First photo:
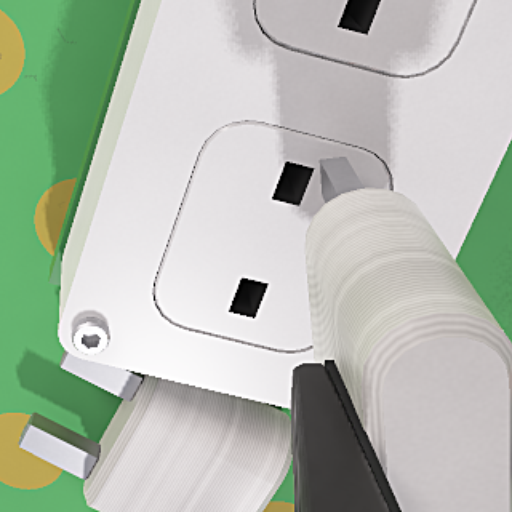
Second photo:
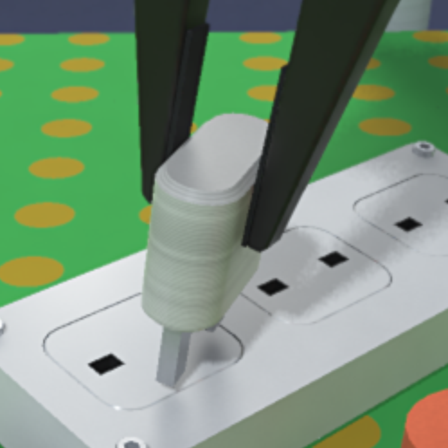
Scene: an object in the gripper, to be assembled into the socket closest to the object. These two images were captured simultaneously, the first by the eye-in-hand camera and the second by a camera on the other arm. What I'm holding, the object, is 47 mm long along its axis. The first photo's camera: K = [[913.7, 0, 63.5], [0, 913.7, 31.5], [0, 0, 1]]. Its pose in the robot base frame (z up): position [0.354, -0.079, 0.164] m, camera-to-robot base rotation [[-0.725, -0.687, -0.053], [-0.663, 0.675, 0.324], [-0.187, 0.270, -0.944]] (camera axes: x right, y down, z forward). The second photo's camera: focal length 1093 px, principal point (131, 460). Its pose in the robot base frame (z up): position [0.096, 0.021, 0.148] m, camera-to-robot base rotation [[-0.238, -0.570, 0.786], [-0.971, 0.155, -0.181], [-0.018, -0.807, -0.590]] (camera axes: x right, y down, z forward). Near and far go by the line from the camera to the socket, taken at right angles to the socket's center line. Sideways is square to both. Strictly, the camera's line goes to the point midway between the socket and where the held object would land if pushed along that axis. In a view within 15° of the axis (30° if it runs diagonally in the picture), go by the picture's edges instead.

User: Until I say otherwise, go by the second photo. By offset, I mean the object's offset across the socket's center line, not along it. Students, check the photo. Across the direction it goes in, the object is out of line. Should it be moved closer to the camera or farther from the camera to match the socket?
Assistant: Farther
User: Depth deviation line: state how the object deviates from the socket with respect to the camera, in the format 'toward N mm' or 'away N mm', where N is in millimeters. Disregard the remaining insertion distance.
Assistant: toward 2.2 mm
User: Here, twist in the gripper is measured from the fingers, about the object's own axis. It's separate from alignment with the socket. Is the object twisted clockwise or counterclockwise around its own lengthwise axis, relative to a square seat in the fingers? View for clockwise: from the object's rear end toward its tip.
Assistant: Counterclockwise
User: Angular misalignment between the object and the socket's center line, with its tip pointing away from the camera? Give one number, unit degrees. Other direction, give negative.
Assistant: 0
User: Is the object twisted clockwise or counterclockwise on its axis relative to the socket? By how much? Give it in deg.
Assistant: Counterclockwise, 24°
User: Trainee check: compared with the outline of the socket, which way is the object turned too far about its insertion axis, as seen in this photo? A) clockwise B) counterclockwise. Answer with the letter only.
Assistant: B
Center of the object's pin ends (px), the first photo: (337, 236)
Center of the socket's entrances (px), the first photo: (270, 242)
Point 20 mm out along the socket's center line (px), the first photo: (296, 317)
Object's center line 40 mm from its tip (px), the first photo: (425, 416)
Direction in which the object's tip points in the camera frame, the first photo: [0.03, -0.32, 0.95]
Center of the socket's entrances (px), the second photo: (144, 346)
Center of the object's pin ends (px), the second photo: (190, 350)
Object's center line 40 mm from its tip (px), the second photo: (217, 183)
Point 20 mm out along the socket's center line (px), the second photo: (154, 269)
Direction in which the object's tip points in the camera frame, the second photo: [-0.09, 0.72, 0.69]
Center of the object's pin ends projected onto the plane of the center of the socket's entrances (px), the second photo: (189, 359)
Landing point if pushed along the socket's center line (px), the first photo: (333, 228)
